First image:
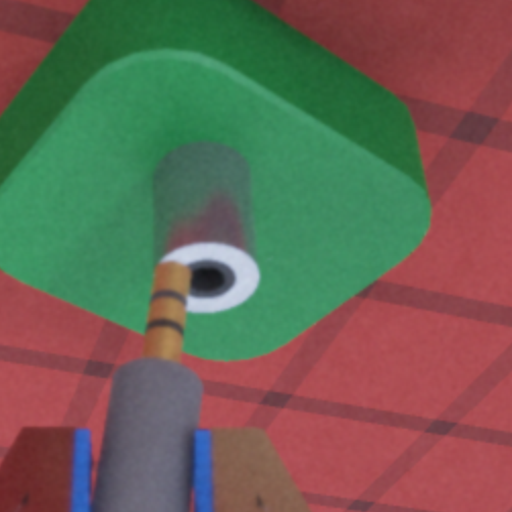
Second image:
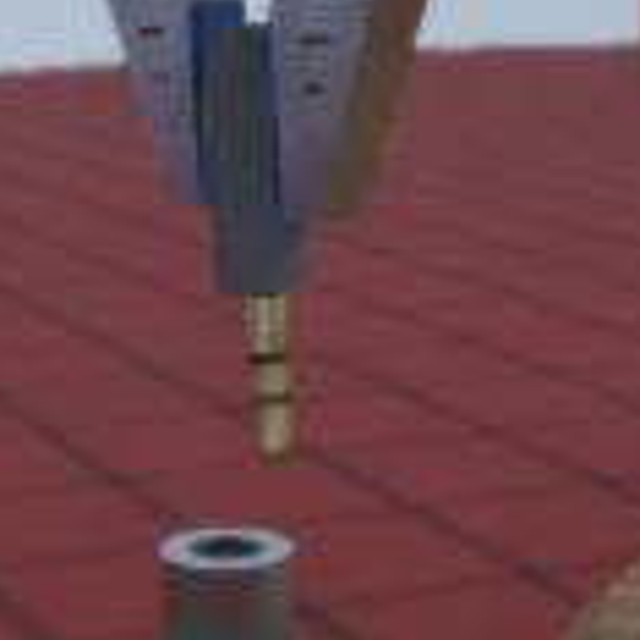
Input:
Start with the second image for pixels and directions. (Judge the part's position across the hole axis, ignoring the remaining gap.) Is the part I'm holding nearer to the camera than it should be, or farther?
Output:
It's farther than it should be.
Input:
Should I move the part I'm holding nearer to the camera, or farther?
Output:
I should move it nearer.
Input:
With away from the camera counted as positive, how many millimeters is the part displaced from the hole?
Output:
8.4 mm
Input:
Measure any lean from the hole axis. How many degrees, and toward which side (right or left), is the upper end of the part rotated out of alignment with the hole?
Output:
2.8° to the left
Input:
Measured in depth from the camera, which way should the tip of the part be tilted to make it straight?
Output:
Away from the camera
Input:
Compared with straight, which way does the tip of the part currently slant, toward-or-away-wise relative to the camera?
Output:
Toward the camera
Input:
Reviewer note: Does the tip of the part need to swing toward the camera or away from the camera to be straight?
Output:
The tip needs to swing 6.0° away from the camera.
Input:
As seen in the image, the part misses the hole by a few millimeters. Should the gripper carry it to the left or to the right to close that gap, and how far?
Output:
To the left, 4.2 mm
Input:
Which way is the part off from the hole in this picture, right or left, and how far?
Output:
Right, 4.2 mm
